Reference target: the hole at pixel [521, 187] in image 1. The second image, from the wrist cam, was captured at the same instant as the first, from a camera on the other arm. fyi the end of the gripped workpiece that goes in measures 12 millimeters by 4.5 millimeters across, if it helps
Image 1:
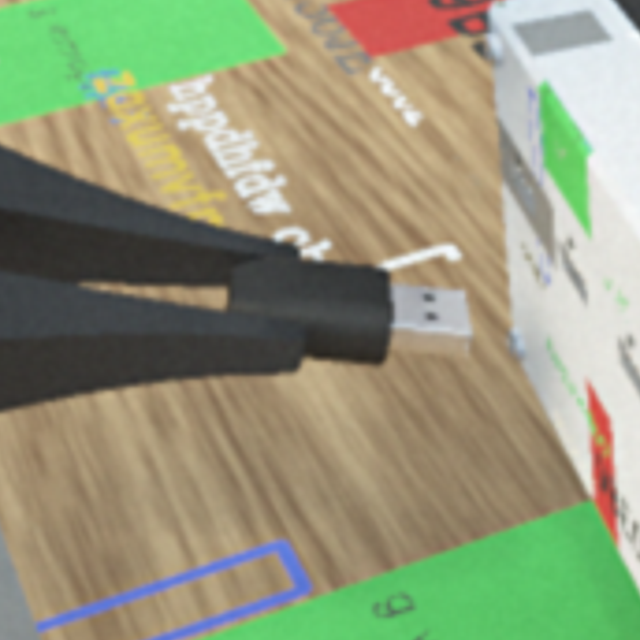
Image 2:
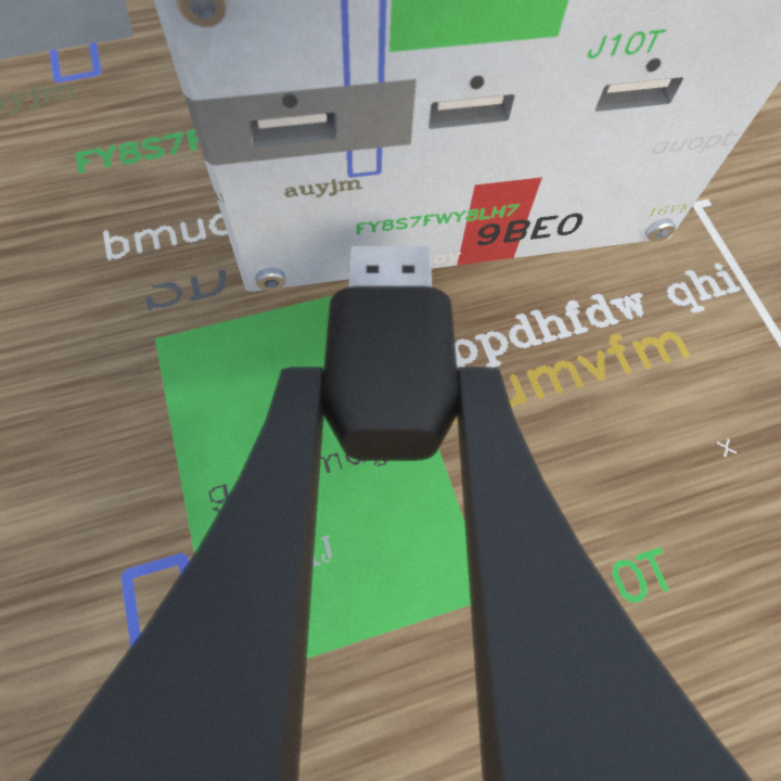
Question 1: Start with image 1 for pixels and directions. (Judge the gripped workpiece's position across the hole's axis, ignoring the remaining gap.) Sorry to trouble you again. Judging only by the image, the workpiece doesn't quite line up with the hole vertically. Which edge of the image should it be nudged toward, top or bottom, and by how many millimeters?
Top, 18.3 mm

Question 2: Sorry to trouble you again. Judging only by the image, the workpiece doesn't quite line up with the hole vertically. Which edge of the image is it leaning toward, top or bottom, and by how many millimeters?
Bottom, 18.3 mm

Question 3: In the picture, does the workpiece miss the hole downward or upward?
It misses downward in the picture.

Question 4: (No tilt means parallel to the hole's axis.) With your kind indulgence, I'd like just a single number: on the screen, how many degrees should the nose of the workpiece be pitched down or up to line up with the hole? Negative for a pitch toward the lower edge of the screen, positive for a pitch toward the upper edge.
+18.3°

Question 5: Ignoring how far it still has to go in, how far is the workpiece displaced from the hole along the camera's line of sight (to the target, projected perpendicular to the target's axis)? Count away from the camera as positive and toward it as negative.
-2.3 mm

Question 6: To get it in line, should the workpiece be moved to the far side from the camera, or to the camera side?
To the far side from the camera, 2.3 mm.

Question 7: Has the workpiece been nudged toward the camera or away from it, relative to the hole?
Toward it
